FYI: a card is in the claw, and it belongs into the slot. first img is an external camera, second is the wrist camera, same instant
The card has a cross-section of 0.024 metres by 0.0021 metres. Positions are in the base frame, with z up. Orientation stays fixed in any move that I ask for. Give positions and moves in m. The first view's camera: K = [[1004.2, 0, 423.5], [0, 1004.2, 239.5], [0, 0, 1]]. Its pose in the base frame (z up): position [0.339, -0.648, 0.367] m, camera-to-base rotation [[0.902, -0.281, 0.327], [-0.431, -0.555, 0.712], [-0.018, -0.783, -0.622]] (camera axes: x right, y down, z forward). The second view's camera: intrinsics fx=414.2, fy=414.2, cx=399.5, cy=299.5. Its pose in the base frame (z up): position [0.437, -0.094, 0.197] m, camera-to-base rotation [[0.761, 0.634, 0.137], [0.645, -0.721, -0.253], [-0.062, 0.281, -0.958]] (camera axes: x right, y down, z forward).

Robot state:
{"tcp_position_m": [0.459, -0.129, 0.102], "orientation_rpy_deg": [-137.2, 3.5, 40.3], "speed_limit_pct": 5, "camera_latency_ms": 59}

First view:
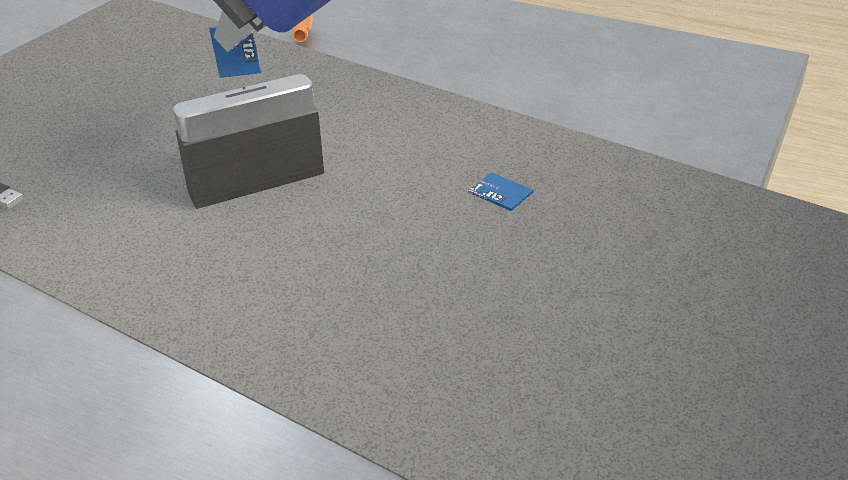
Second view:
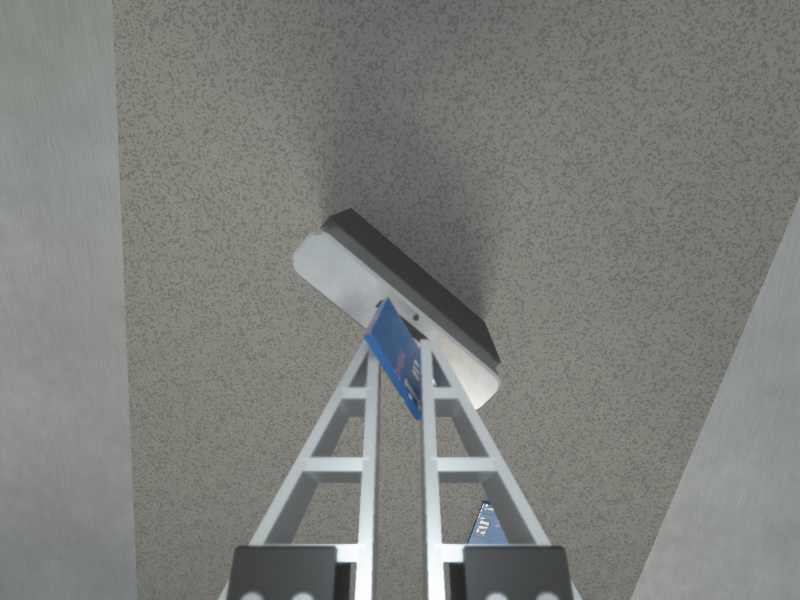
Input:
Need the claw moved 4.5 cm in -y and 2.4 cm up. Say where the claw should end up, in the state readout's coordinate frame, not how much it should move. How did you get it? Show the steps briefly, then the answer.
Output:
Now at [0.459, -0.129, 0.102]
Move by [0.000, -0.045, 0.024]
x: 0.459 + 0.000 = 0.459
y: -0.129 - 0.045 = -0.174
z: 0.102 + 0.024 = 0.126
Answer: [0.459, -0.174, 0.126]
